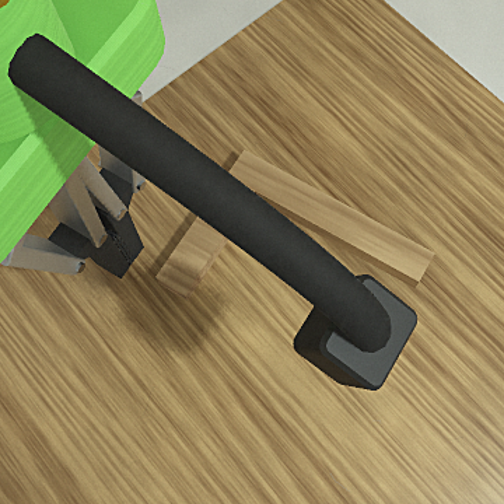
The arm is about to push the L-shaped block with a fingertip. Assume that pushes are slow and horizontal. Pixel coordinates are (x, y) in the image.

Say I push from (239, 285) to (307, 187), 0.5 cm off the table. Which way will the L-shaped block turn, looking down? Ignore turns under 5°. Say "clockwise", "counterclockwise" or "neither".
neither
